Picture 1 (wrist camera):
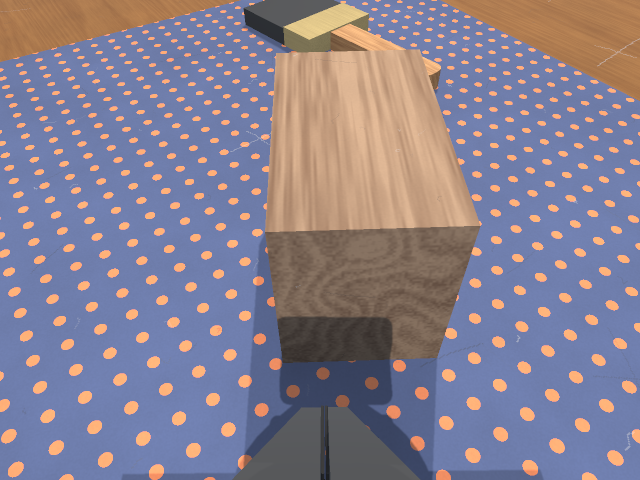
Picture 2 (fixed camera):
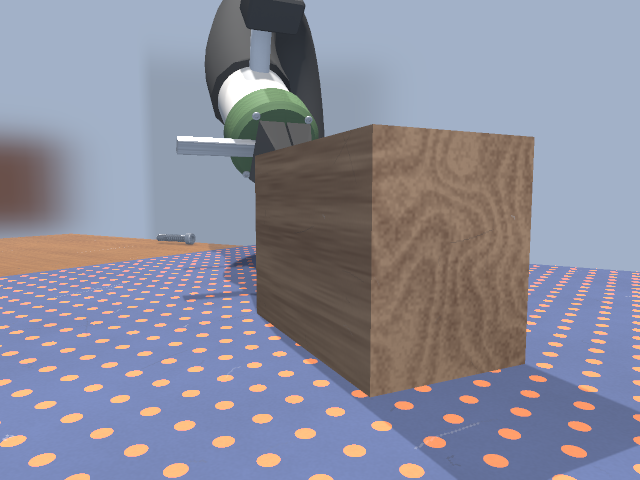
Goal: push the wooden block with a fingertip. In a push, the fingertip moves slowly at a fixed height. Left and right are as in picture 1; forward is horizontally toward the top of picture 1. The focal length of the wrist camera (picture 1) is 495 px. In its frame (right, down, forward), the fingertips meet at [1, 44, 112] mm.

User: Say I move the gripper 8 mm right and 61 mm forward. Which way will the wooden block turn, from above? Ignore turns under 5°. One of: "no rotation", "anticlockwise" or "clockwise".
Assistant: no rotation
